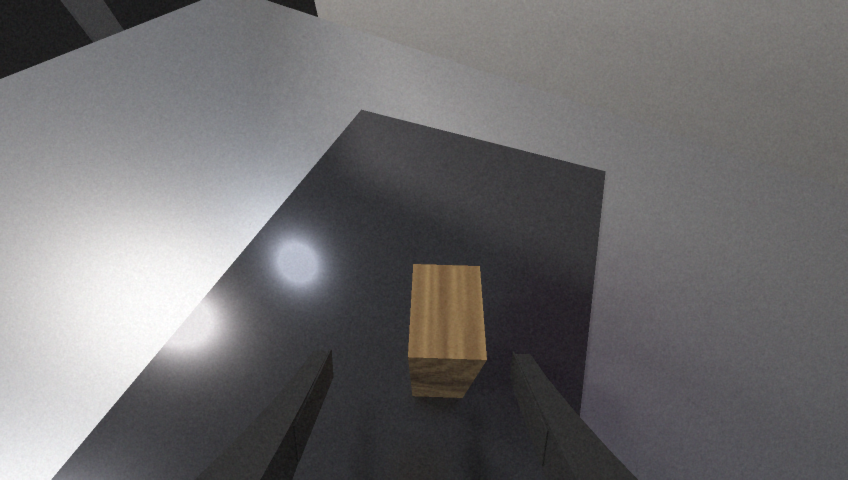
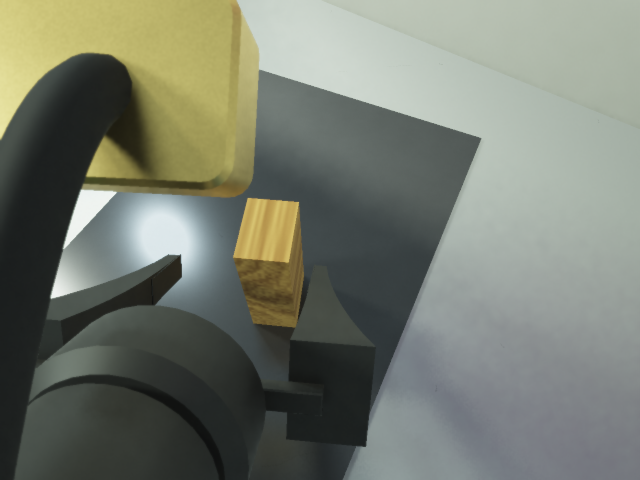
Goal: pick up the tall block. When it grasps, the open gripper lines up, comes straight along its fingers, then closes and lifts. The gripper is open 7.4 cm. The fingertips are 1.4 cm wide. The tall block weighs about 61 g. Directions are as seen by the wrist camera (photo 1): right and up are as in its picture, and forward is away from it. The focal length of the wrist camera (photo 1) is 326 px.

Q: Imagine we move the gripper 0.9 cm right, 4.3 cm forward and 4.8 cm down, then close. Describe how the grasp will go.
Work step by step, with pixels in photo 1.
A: Open fingertips: [370, 420] and [505, 422]
Their height above the table: 0.7 cm
Way in: clear.
Between the pads: nothing. They close 1.1 cm short of it.
Answer: The fingers miss it, and close on air.
